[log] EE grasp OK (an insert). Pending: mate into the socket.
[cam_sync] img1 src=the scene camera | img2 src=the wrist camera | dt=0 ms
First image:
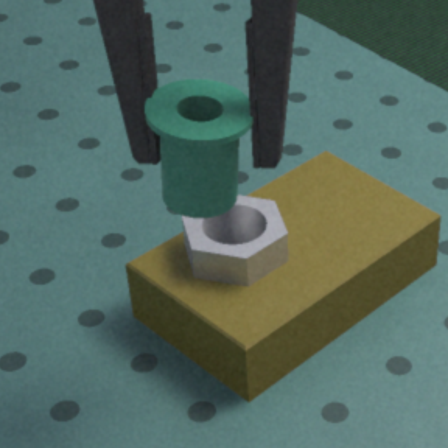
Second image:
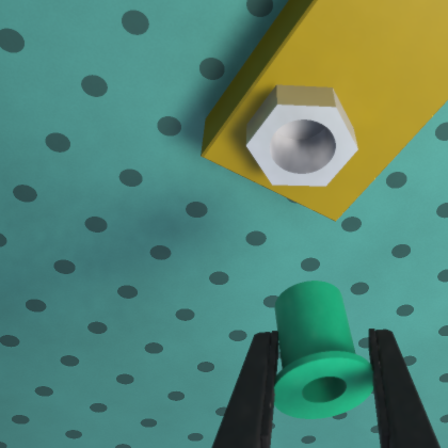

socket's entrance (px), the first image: (234, 224)
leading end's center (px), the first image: (200, 194)
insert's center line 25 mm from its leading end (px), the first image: (200, 119)
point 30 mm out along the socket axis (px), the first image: (229, 146)
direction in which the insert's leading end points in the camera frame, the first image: [-0.16, 0.74, 0.66]
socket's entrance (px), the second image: (302, 147)
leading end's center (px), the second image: (308, 304)
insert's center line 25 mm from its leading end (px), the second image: (322, 377)
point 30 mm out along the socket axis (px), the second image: (308, 210)
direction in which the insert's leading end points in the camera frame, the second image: [-0.17, -0.61, 0.78]
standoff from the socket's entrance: 35 mm
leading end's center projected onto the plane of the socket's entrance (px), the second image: (302, 223)
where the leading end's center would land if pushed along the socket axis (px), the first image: (208, 289)
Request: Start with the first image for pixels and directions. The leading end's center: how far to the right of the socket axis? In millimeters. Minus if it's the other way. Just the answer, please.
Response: -9
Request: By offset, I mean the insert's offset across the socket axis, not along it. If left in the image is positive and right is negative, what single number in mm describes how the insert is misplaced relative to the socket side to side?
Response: +9 mm
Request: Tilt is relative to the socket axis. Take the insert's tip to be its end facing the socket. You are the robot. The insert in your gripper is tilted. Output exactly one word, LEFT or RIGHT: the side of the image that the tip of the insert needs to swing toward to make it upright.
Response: RIGHT
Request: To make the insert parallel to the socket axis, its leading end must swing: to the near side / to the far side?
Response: near side
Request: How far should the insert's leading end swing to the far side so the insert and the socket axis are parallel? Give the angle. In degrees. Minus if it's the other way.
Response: -2
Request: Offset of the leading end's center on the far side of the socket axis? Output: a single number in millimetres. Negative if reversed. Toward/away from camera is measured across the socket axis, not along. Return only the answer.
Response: -30
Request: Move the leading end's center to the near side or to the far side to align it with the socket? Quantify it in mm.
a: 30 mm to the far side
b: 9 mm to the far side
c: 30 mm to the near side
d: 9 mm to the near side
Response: a
